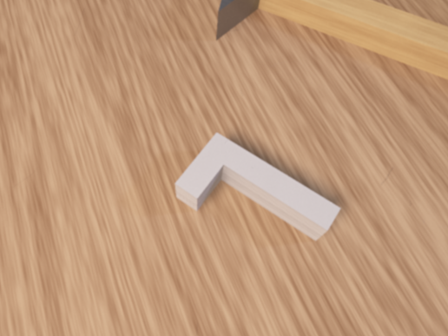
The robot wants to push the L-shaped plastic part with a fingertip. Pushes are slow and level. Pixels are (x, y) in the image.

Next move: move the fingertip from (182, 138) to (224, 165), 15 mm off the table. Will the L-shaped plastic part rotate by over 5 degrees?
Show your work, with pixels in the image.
In the image, it goes mostly right.
The center of mass is at (249, 184).
The push's line passes through the center of mass.
Pushing right, through the center of mass, slides it with almost no turn.
Answer: No.
